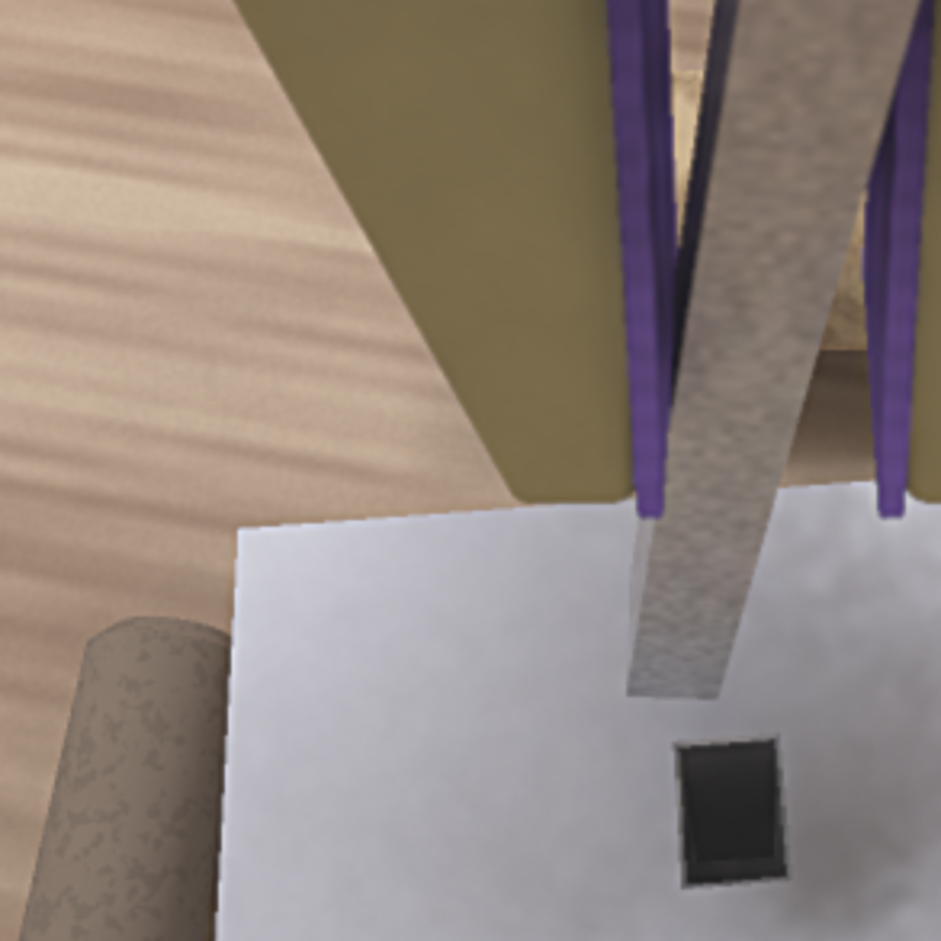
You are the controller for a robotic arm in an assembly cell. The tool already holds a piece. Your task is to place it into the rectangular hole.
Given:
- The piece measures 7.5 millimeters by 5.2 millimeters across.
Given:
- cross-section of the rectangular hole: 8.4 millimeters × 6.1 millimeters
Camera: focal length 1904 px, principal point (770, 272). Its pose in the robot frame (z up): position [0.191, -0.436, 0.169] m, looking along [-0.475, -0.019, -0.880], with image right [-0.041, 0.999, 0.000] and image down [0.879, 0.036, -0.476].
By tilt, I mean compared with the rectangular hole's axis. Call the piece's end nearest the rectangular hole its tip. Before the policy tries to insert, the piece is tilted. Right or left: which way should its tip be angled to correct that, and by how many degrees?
Right, 7 degrees
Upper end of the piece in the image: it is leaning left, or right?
right
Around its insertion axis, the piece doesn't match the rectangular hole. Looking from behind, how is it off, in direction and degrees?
Clockwise by 5°
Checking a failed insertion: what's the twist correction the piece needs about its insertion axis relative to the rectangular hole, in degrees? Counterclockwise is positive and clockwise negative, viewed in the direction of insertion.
5°
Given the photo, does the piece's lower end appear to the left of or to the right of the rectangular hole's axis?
Left
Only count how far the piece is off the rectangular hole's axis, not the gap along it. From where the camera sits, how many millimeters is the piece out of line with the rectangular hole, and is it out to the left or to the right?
3.2 mm, to the left
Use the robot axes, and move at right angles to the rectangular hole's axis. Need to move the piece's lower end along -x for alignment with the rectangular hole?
No
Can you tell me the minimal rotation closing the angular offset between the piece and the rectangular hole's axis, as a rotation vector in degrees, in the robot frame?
[7, 4, 0]
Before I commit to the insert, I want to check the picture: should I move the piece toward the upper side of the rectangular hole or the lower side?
Move it toward the lower side in the picture.
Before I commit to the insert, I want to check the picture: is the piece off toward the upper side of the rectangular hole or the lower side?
It's off toward the upper side in the picture.
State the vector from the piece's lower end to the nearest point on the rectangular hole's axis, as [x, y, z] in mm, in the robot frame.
[7.2, 3.5, 0.0]
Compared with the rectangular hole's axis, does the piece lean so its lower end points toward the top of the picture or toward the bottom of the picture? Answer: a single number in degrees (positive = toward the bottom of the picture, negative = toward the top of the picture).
+3
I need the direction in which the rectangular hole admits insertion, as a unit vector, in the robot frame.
[0.00, 0.00, -1.00]
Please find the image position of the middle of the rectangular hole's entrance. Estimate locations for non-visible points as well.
(731, 809)
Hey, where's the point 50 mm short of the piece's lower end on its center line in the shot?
(781, 123)
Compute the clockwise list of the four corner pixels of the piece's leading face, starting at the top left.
(630, 572), (719, 576), (717, 700), (625, 696)
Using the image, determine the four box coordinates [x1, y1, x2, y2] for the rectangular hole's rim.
[677, 737, 787, 884]
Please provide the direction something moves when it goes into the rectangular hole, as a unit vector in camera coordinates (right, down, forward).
[0.00, 0.48, 0.88]
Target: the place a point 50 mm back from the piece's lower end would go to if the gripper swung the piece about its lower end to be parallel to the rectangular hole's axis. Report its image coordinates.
(608, 186)
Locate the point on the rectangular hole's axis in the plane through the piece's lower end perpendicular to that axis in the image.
(727, 762)
